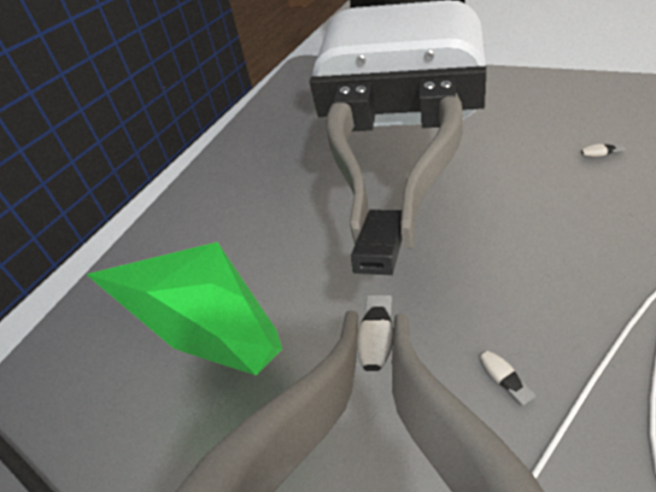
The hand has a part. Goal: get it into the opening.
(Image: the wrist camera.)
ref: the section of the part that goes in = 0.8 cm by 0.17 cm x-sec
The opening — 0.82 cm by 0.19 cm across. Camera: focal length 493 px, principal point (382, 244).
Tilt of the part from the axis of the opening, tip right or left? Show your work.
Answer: Tip at (379, 297)
20 mm back along its center line: (374, 341)
If it were straight, that would be at (366, 341)
The difference has a component of 7.7 px right
At about 3.52 px/mm, that's 7.7 / 3.52 = 2.2 mm
Its tail end leans asin(2.2 / 20) = 6° that way, so its tip points left
Answer: left
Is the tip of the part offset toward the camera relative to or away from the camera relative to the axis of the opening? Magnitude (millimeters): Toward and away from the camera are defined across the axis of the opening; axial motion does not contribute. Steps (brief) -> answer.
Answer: Tip at (379, 297), opening at (371, 265)
Gap along the axis ≈ 18.8 mm
Pushed straight in, it lands at (388, 263)
Its miss has a component of 6.8 px toward the camera
Scale that way ≈ 2.29 px/mm
Offset = 6.8 / 2.29 = 3.0 mm
Answer: toward, 3.0 mm
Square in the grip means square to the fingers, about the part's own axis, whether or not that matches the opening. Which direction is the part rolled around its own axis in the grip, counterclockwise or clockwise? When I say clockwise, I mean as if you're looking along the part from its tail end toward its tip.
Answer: counterclockwise
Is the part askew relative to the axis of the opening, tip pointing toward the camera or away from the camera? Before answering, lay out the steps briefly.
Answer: Tip at (379, 297)
20 mm back along its center line: (374, 341)
If it were straight, that would be at (366, 341)
The difference has a component of 1.7 px toward the camera
At about 2.52 px/mm, that's 1.7 / 2.52 = 0.7 mm
Its tail end leans asin(0.7 / 20) = 2° that way, so its tip points away from the camera
Answer: away
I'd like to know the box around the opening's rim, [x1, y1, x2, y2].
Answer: [360, 262, 383, 268]
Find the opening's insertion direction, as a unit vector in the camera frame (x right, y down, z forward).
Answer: [0.17, -0.54, 0.82]
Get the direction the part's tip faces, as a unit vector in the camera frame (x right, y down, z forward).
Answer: [0.06, -0.54, 0.84]
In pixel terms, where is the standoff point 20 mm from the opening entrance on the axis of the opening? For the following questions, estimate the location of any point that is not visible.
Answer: (359, 301)
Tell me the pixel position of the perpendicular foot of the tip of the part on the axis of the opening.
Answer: (360, 299)
